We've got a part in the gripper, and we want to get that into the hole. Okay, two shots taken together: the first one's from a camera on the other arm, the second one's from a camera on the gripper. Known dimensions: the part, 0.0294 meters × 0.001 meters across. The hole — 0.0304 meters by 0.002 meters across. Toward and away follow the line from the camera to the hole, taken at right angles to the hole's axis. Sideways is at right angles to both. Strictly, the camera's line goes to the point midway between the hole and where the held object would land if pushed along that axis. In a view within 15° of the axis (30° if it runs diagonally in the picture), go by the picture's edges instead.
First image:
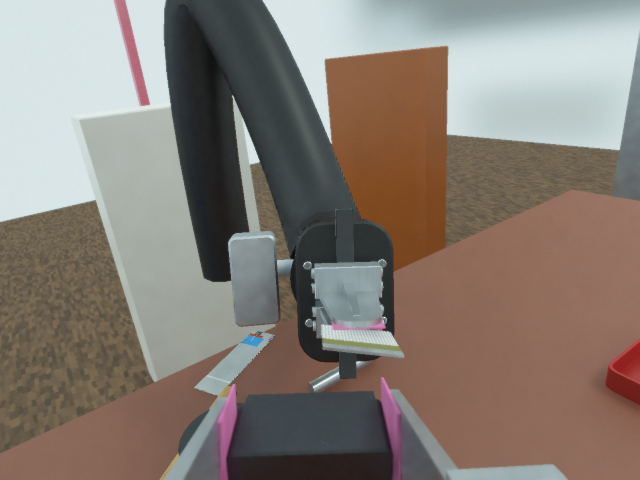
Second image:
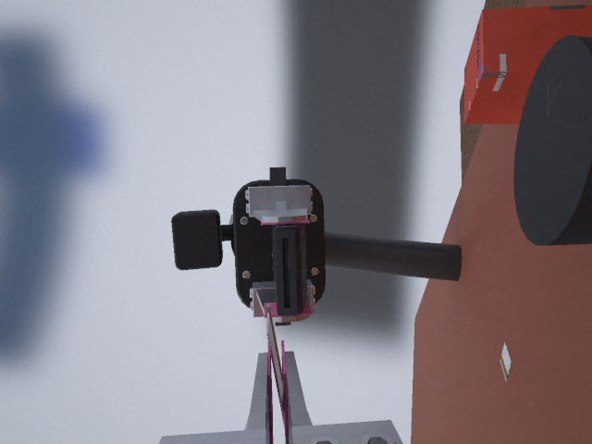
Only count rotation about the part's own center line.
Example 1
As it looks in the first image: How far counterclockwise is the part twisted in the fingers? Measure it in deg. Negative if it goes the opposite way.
-8
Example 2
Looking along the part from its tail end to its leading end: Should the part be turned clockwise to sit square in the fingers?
yes
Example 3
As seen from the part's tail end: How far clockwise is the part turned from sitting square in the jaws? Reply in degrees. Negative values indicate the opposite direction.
-8
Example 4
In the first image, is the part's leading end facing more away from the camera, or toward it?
toward
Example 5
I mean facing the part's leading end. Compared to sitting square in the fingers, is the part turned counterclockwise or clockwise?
clockwise
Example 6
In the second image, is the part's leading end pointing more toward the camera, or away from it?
away
